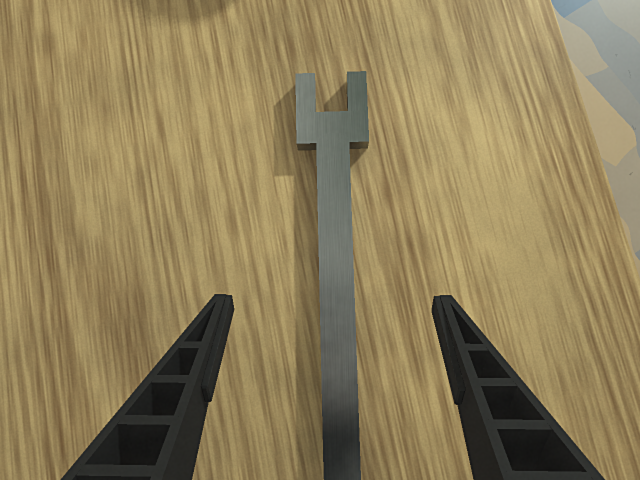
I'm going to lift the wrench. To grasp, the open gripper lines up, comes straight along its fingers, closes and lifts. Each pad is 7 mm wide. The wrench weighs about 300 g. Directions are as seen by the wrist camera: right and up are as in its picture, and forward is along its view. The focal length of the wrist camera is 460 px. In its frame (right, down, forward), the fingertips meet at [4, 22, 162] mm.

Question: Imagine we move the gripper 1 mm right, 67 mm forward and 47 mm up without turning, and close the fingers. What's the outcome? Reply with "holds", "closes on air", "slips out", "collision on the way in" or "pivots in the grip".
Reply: slips out

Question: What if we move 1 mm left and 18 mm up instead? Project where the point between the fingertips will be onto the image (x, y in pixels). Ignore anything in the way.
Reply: [328, 249]
